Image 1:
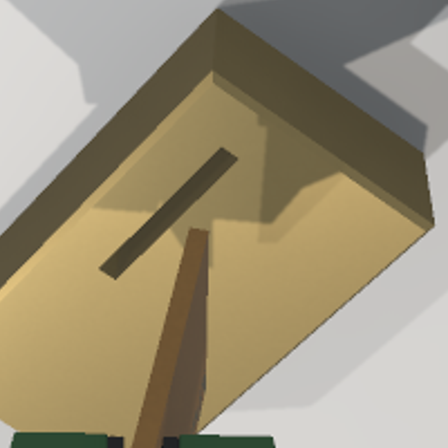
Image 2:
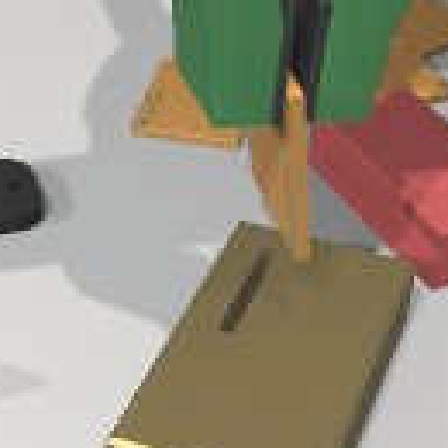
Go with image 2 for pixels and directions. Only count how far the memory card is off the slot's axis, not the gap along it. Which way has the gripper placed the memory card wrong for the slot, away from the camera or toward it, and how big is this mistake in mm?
Away from the camera, 2 mm.

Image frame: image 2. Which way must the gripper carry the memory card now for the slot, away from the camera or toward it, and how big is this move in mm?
Toward the camera, 2 mm.

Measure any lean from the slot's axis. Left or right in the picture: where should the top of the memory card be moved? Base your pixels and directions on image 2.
Right

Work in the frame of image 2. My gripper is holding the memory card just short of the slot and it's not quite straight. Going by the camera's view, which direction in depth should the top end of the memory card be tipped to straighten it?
Away from the camera

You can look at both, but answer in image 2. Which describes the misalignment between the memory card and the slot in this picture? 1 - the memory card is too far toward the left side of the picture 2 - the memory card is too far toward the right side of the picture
2

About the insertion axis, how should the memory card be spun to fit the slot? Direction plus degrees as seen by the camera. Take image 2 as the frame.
CW 37°

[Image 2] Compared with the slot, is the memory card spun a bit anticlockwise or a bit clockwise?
anticlockwise

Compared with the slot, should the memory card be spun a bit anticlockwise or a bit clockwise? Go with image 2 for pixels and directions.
clockwise
